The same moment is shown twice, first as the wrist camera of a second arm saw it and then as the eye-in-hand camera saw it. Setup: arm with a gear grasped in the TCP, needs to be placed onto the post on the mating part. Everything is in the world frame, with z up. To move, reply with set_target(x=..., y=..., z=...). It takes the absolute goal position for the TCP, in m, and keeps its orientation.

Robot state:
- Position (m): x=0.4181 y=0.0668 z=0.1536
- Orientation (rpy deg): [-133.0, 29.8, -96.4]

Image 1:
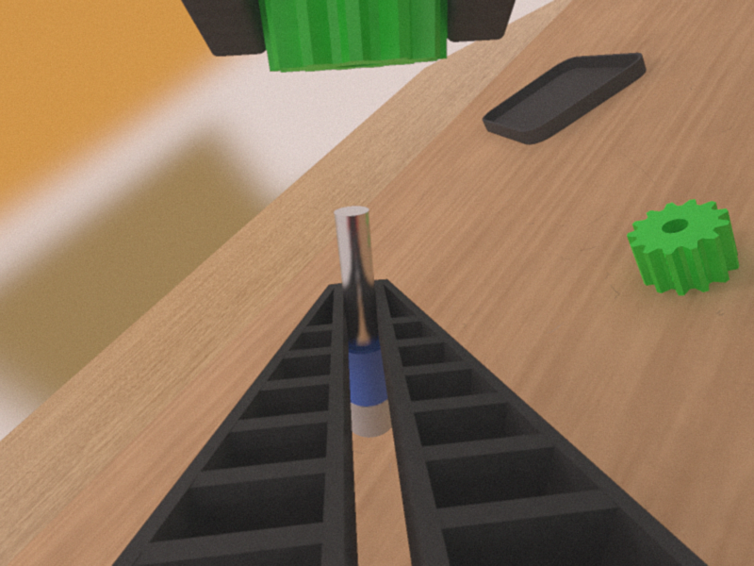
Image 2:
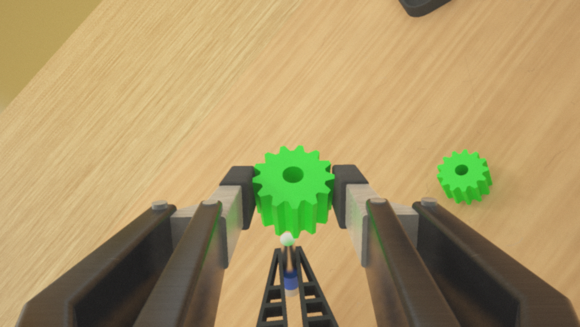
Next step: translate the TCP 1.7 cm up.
set_target(x=0.4181, y=0.0668, z=0.1706)
